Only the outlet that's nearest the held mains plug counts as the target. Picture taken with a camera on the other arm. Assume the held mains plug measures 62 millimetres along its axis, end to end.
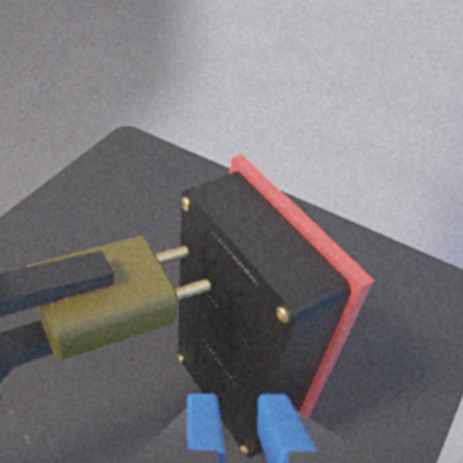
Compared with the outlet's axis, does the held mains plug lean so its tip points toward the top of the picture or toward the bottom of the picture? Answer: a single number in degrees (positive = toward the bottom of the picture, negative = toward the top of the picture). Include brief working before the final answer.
Tip at x=197, y=267
50 mm back along its center line: x=74, y=303
If it were straight, that would be at x=79, y=317
The difference has a component of 15.0 px toward the top of the picture
At about 2.78 px/mm, that's 15.0 / 2.78 = 5.4 mm
Its back end leans asin(5.4 / 50) = 6° that way, so its tip points toward the bottom of the picture
=> 6
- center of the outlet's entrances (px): x=229, y=281
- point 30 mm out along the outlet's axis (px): x=165, y=310
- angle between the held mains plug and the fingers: 0°
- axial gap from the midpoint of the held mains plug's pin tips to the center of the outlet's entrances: 11.6 mm
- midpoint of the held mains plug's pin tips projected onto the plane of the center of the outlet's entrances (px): x=222, y=256
